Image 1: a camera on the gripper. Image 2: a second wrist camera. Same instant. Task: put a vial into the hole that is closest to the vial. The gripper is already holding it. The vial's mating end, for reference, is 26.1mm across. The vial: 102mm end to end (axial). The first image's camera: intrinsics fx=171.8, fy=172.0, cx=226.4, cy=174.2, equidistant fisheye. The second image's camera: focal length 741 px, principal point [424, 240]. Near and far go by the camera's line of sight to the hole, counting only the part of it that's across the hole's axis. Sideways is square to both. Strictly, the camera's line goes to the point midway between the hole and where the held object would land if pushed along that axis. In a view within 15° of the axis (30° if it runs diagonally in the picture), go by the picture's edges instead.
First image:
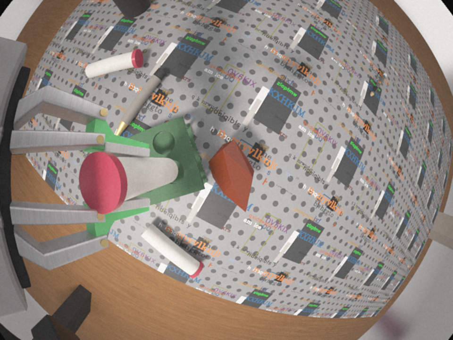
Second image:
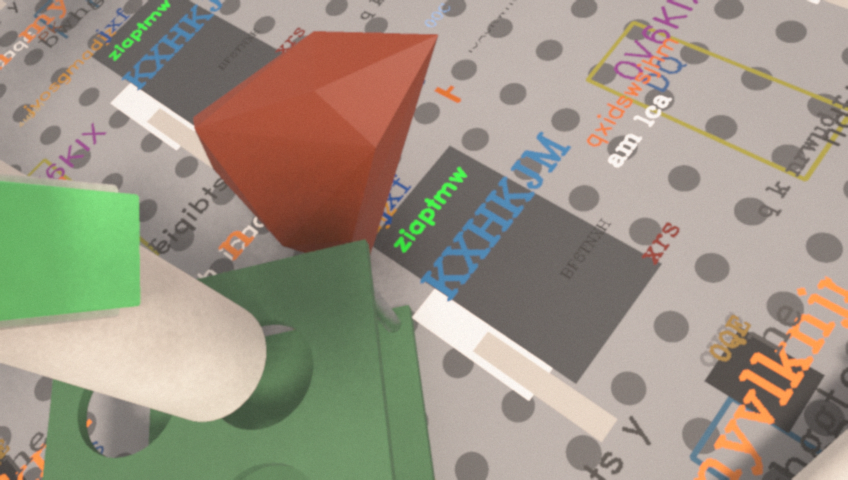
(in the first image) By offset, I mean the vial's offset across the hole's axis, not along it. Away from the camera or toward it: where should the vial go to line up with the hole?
Toward it
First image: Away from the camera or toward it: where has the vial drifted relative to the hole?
Away from it
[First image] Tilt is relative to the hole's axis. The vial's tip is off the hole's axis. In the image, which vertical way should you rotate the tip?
Up
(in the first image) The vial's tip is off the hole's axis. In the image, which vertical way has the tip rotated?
Down
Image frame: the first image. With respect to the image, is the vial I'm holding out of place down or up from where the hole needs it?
up
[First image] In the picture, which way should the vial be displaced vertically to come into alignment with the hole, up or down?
Down
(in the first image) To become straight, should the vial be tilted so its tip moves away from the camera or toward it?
It should be tilted so its tip moves away from the camera.
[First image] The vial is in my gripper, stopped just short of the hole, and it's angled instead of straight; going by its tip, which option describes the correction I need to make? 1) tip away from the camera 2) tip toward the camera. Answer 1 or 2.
1
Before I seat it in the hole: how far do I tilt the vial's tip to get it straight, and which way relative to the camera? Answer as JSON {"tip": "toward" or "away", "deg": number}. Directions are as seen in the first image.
{"tip": "away", "deg": 3}
